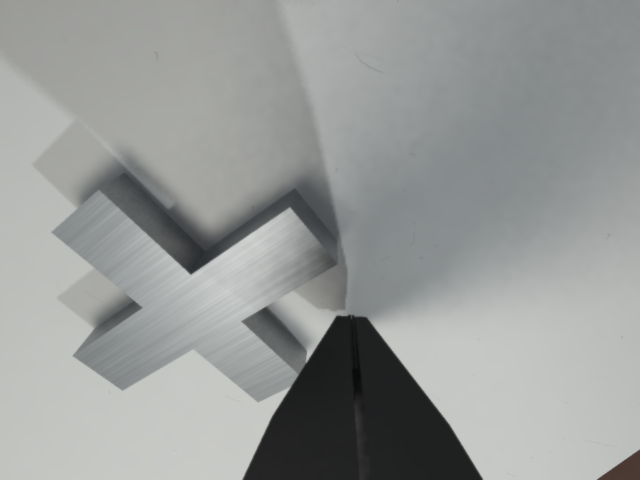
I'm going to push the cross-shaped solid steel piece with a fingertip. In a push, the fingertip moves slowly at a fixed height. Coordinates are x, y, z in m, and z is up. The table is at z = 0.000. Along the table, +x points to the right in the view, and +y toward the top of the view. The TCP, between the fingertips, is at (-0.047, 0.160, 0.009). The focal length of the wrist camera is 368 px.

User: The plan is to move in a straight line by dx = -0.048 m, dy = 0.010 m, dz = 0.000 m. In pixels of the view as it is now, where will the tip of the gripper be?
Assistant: (218, 307)

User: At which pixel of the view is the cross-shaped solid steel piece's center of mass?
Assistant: (199, 300)

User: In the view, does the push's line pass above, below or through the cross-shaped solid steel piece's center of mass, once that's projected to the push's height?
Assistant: Through it

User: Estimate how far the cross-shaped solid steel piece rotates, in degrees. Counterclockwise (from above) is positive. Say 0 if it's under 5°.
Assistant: 0

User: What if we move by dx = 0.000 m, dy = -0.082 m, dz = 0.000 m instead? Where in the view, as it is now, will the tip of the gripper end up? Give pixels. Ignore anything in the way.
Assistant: (342, 459)

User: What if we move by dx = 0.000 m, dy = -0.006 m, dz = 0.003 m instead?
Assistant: (349, 349)
